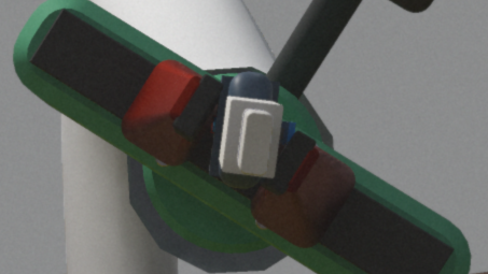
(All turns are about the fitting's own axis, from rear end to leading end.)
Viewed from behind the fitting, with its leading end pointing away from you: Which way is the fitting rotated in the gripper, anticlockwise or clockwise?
clockwise

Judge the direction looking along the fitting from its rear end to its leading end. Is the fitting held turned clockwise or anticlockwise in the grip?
clockwise

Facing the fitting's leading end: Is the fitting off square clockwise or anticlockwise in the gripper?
anticlockwise

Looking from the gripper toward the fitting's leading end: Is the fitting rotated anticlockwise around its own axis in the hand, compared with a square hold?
no
